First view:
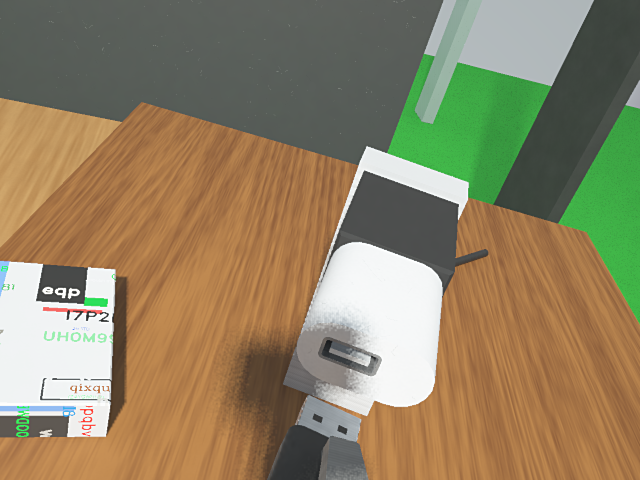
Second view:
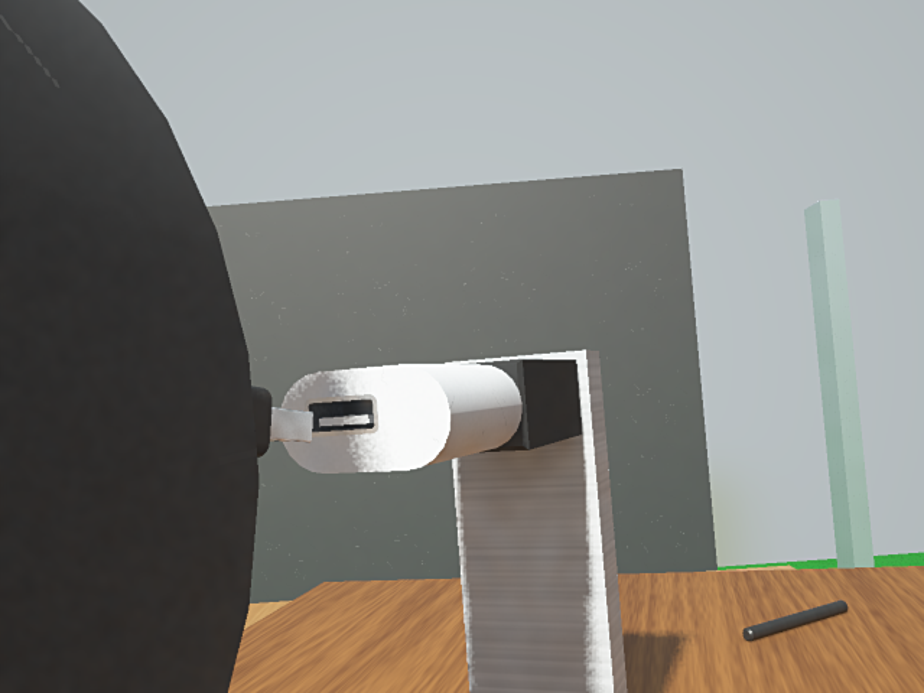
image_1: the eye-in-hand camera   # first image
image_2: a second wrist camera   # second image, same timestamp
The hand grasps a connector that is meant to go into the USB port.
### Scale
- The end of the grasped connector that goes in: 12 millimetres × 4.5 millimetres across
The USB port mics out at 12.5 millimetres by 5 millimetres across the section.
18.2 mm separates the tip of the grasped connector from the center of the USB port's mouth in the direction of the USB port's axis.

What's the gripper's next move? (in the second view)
Swing the connector's back end 7° down in the image, pivoting on its tip. Twist it 4° counterclockwise, as seen from its back end. Shift the connector 0.6 mm up in the image and 0.5 mm closer to the camera. Then slide it straight in.
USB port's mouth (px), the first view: [349, 356]
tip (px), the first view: [331, 414]
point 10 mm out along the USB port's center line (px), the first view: [341, 385]
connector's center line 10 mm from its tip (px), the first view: [321, 446]
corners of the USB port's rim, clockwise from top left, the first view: [327, 338], [379, 358], [372, 374], [320, 354]
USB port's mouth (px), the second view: [341, 415]
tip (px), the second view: [279, 426]
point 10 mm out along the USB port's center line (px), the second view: [310, 419]
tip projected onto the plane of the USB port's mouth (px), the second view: [338, 419]
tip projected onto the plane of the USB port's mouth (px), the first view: [346, 357]
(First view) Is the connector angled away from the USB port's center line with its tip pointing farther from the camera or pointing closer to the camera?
farther
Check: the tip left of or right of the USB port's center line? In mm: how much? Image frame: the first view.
0.5 mm left
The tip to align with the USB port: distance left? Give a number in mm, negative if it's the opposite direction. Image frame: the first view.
-0.5
